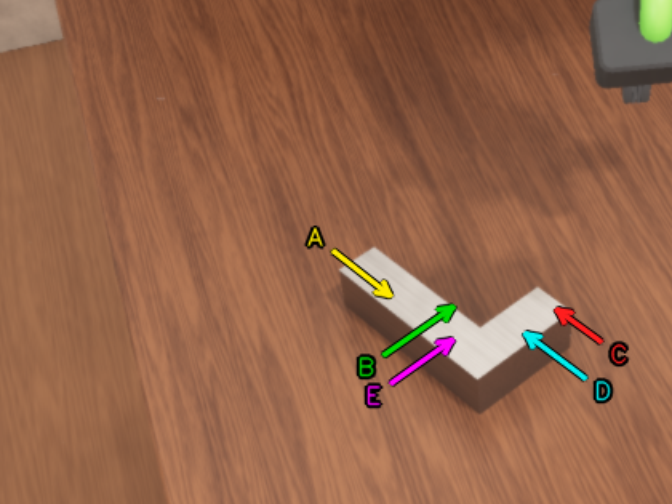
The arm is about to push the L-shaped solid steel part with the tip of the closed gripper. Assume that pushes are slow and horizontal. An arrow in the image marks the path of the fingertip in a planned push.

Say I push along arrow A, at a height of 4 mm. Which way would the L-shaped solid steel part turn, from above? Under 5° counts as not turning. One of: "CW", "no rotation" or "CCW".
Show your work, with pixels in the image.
The push goes from (334, 251) to (389, 295).
In the image, it goes mostly right.
The center of mass is at (452, 330). Projected to the push's height, it's at (453, 343).
The push's line passes through the center of mass.
Pushing right, through the center of mass, slides it with almost no turn.
Answer: no rotation
